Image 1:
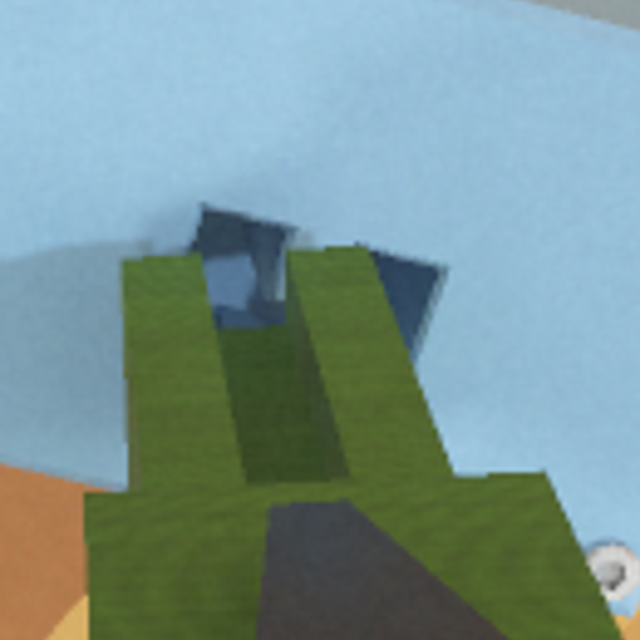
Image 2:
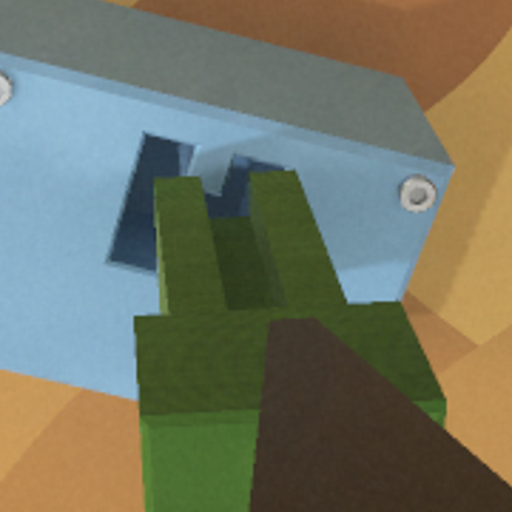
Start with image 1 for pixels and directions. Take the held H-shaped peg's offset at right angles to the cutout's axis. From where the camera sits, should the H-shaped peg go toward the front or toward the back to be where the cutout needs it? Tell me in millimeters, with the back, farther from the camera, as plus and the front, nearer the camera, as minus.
+2.7 mm

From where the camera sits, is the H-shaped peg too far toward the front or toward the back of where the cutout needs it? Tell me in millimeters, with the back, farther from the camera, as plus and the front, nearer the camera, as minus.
-2.7 mm

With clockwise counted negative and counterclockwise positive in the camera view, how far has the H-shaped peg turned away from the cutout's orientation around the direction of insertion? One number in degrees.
+18°

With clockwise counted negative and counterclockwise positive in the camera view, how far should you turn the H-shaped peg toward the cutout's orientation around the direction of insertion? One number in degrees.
-18°

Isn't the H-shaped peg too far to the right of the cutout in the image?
No

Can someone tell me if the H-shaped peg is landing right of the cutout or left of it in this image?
It's landing left of it.

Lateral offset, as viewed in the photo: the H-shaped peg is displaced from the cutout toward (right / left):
Left

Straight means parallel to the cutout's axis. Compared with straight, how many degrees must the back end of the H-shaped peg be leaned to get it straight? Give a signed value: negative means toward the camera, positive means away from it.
-2°

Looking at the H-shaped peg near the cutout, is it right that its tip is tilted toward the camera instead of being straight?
Yes

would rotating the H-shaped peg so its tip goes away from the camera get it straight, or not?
yes
